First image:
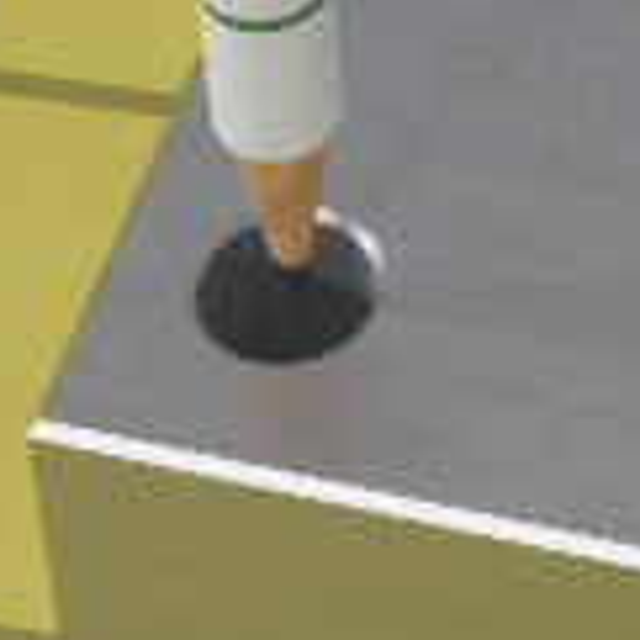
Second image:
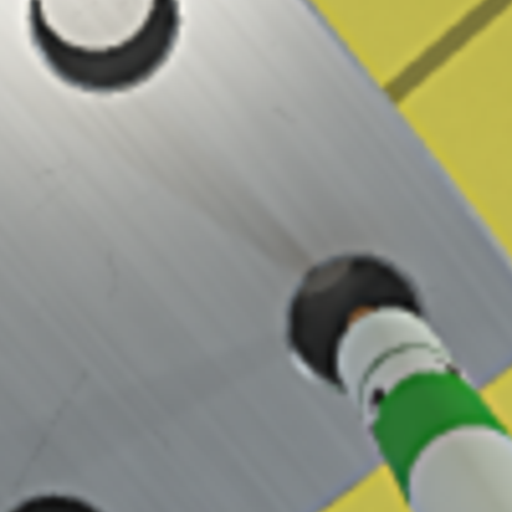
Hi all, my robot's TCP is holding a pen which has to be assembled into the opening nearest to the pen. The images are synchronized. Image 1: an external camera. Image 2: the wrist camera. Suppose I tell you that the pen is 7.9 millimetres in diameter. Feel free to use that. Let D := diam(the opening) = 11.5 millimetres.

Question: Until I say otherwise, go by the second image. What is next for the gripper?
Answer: It's lined up and straight, so guide it straight in.
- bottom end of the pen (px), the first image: (297, 295)
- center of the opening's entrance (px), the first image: (286, 284)
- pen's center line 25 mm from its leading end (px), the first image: (268, 25)
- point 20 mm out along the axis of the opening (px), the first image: (264, 70)
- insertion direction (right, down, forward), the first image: [0.02, 0.79, 0.61]
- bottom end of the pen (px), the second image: (356, 310)
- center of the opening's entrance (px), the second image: (355, 324)
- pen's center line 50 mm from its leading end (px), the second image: (471, 488)
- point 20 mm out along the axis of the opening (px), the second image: (392, 383)
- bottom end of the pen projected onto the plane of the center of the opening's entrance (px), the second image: (356, 310)
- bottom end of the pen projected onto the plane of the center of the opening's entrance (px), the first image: (297, 297)
